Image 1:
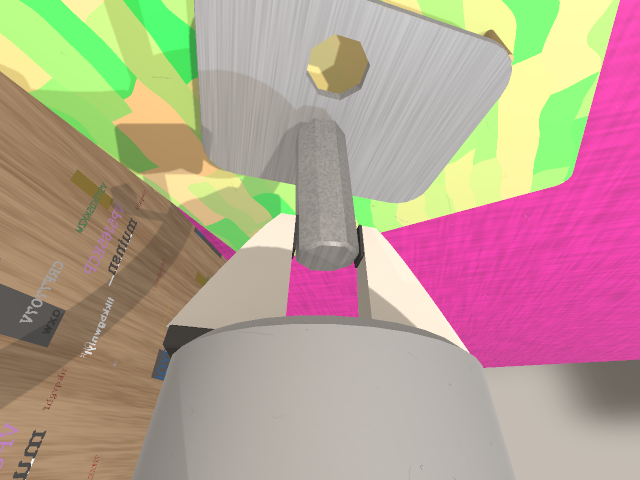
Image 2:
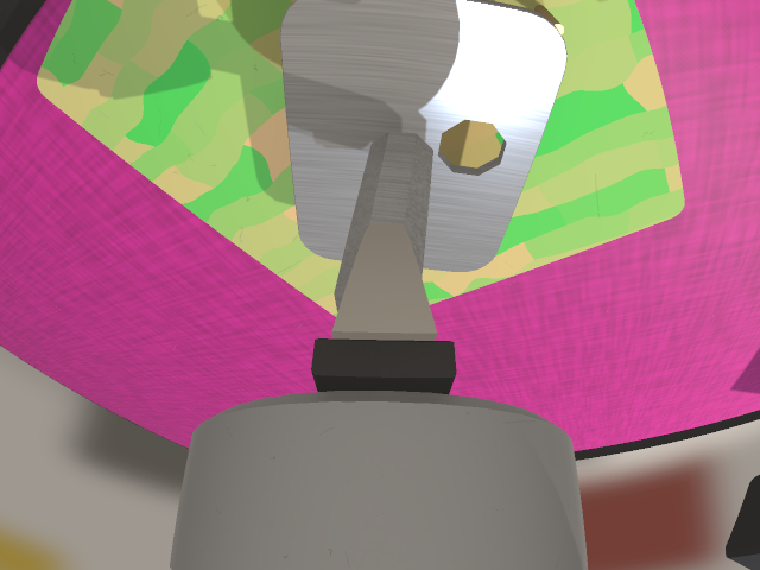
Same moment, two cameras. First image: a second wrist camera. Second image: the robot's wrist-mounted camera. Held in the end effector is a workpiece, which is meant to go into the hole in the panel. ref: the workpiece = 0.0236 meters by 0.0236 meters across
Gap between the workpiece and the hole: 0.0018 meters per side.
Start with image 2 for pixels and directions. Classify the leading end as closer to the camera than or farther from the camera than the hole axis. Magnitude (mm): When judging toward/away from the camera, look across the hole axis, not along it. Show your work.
Image 2: leading end at (402, 155), hole at (472, 148)
Image 1: leading end at (319, 137), hole at (337, 70)
Let g be the gap along the axis, d the offset away from image 2's camera, and s the offset to the right in image 2
s ≈ -28.1 mm
In image 2 it looks -1.7 mm out along the axis: 0.57 g + 0.81 d + 0.11 s = -1.7
In image 1 it looks -11.6 mm across the axis (right is positive): 0.98 d + 0.19 s = -11.6
Solving: g = 11.5 mm, d = -6.4 mm
Final answer: closer, 6.4 mm
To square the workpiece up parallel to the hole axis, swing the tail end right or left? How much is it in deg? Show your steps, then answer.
Leading end at (402, 155)
30 mm back along its center line: (393, 209)
If it were straight, that would be at (398, 206)
The difference has a component of 6.3 px left
At about 2.96 px/mm, that's 6.3 / 2.96 = 2.1 mm
Its tail end leans asin(2.1 / 30) = 4° that way, so its leading end points right
Final answer: right, 4°
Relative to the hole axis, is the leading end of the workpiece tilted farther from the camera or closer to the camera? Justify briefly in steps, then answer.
Leading end at (402, 155)
30 mm back along its center line: (393, 209)
If it were straight, that would be at (398, 206)
The difference has a component of 2.8 px farther from the camera
At about 2.2 px/mm, that's 2.8 / 2.2 = 1.3 mm
Its tail end leans asin(1.3 / 30) = 2° that way, so its leading end points closer to the camera
Final answer: closer
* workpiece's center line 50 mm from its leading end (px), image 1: (324, 217)
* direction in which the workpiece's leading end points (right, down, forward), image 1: [-0.04, -0.86, 0.51]
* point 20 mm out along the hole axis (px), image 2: (476, 178)
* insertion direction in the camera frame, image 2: [0.08, -0.81, 0.59]
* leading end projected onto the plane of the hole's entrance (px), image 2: (403, 138)
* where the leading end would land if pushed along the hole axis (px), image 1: (319, 123)
